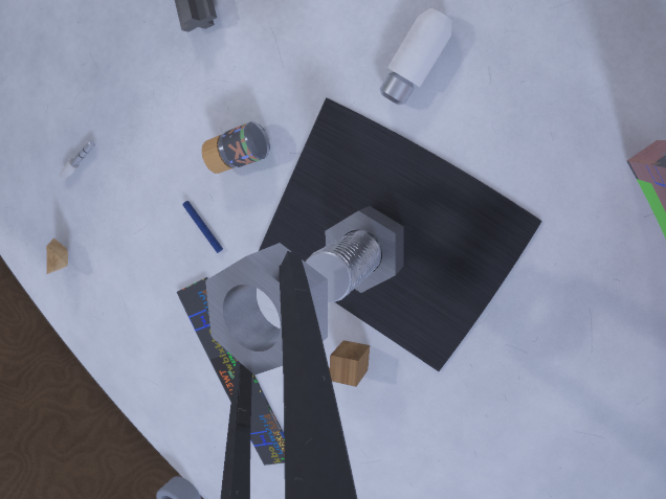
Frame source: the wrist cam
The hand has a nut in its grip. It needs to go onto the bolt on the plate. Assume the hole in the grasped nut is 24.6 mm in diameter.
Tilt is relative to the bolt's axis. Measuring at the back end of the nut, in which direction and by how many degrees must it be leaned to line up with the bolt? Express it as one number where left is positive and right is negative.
-6°
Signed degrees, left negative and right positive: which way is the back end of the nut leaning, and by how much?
-6°
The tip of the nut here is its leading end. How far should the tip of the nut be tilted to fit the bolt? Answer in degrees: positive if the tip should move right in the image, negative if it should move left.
-6°
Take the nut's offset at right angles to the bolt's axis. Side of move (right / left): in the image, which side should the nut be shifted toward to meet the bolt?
Right
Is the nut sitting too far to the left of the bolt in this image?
Yes
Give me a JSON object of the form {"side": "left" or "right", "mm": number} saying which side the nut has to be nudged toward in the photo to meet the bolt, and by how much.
{"side": "right", "mm": 4.0}
